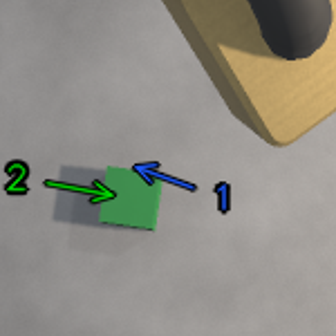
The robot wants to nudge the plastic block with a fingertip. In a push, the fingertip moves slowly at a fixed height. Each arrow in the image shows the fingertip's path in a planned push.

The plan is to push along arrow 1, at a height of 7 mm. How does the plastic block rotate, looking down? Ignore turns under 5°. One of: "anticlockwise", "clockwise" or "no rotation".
anticlockwise
